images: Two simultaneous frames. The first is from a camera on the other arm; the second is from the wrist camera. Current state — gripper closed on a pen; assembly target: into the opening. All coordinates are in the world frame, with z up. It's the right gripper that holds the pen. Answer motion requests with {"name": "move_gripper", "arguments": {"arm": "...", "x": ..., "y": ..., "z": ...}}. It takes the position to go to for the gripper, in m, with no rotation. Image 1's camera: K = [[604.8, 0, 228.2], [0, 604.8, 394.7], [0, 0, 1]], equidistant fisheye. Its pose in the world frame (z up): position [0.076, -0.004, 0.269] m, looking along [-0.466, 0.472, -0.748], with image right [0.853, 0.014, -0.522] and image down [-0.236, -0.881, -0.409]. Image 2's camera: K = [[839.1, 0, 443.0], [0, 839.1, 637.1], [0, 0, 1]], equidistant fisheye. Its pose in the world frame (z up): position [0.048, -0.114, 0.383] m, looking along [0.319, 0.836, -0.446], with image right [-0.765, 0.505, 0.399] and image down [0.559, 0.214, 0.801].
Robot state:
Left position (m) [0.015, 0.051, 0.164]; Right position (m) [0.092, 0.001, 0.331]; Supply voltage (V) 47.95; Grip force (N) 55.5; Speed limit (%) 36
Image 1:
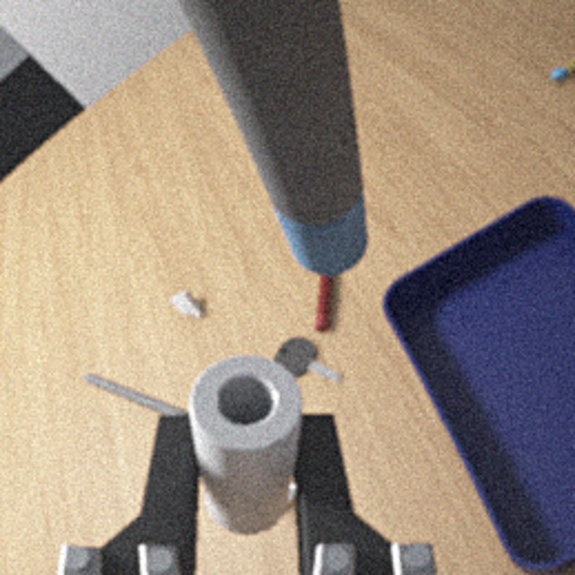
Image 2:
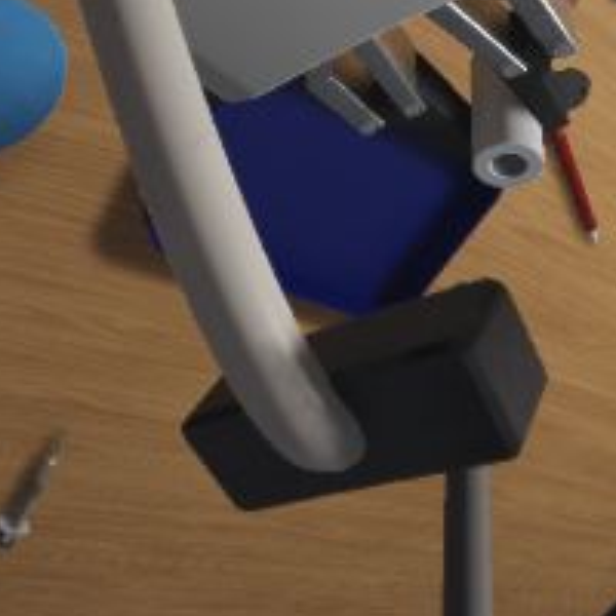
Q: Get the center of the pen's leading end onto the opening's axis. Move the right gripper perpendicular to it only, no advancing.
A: {"name": "move_gripper", "arguments": {"arm": "right", "x": 0.084, "y": 0.012, "z": 0.335}}
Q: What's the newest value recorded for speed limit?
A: 36%
